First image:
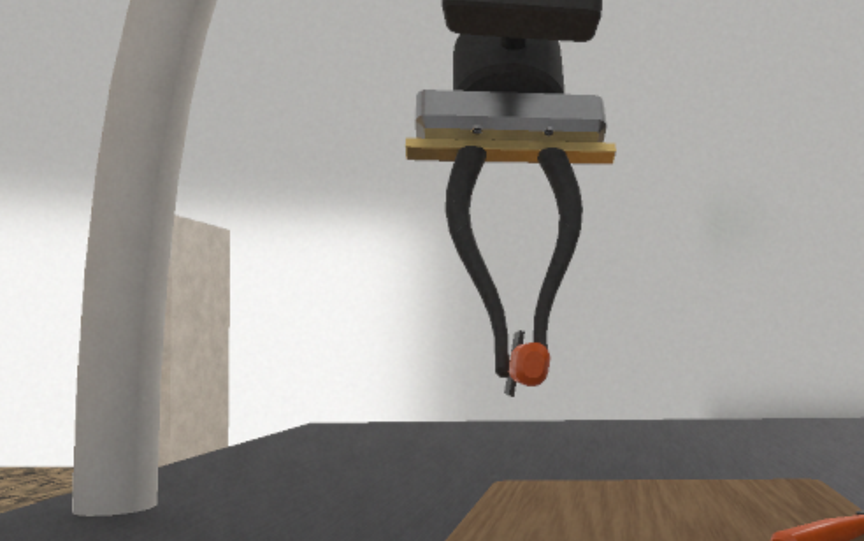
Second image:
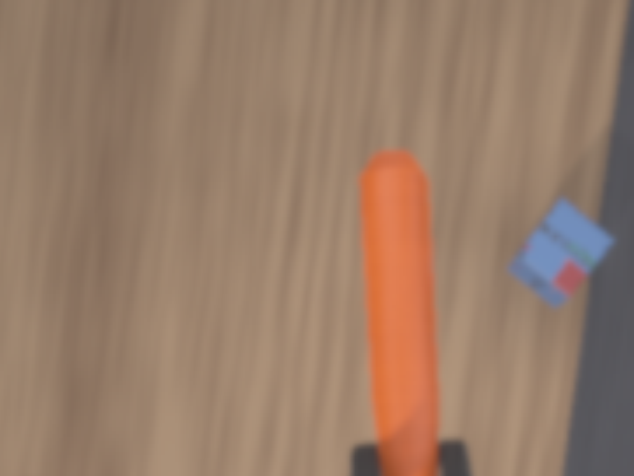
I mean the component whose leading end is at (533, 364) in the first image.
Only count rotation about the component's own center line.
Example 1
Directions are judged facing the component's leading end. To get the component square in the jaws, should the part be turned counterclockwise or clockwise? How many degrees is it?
10.0° counterclockwise
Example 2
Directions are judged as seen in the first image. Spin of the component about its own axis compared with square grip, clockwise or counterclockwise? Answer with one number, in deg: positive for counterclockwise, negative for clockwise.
-10.0
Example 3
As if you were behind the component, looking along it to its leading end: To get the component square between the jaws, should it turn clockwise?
Yes
